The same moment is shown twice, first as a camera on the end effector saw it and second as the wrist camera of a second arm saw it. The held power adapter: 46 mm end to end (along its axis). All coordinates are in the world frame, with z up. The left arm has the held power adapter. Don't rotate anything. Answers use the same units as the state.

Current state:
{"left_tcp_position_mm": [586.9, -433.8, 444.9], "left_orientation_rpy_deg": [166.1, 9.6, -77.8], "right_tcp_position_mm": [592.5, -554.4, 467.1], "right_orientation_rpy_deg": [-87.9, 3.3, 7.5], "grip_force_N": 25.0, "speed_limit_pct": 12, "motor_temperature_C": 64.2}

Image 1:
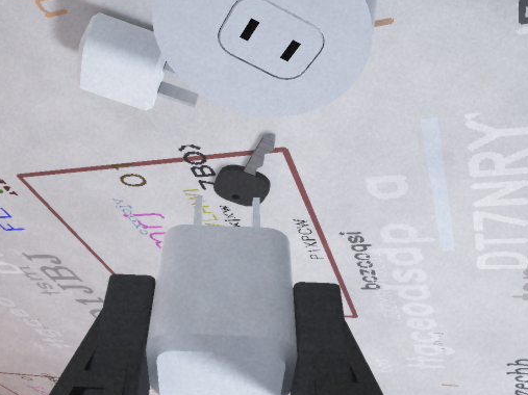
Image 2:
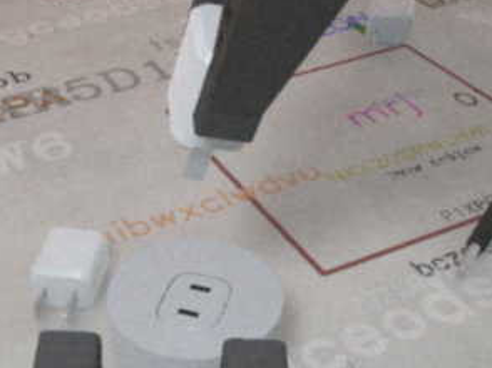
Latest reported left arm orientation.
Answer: [166.1, 9.6, -77.8]

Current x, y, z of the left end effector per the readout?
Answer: [586.9, -433.8, 444.9]

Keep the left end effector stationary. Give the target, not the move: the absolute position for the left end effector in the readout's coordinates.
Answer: [586.9, -433.8, 444.9]

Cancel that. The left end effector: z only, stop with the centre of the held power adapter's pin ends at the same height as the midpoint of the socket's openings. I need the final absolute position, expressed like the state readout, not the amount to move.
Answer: [586.9, -433.8, 389.4]
